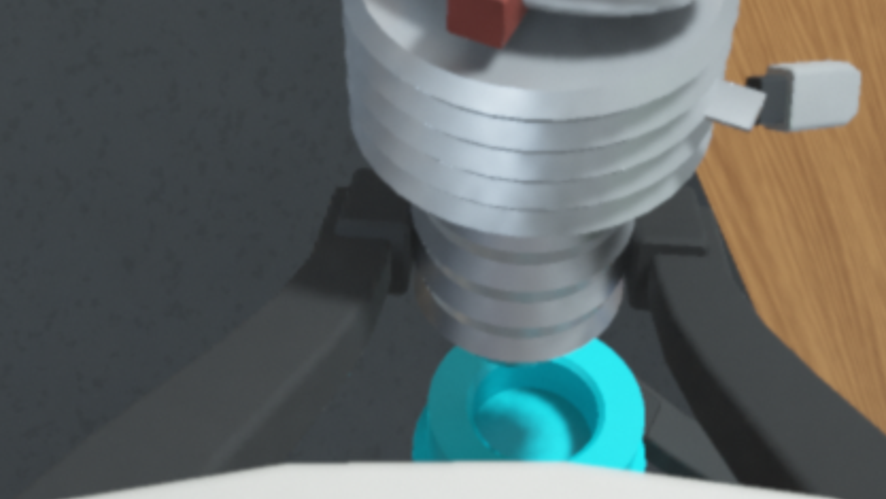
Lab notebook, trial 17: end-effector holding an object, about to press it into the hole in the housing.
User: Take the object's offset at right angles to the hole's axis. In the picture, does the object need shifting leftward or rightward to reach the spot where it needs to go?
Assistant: It needs shifting rightward.
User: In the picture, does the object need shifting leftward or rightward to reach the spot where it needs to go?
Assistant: It needs shifting rightward.
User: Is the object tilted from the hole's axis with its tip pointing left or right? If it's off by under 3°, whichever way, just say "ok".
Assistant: ok
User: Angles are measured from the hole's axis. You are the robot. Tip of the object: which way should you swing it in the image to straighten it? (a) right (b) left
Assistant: b
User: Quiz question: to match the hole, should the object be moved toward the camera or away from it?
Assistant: Toward it
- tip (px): [514, 317]
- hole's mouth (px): [536, 406]
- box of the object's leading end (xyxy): [452, 269, 577, 367]
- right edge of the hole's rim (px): [599, 416]
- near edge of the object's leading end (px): [506, 367]
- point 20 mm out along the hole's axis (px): [554, 294]
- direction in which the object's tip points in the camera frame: [-0.01, 0.62, 0.78]
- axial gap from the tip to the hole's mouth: 13 mm
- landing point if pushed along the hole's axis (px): [505, 388]
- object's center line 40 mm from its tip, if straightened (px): [554, 17]
